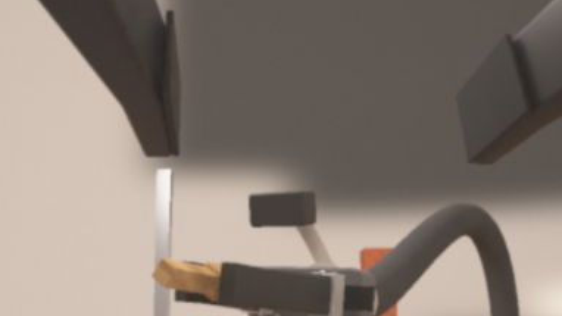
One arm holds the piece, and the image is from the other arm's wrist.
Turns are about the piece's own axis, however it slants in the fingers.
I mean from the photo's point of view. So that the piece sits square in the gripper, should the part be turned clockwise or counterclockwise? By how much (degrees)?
30° counterclockwise

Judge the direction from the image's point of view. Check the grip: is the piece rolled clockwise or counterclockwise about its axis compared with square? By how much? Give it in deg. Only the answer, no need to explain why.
30° clockwise
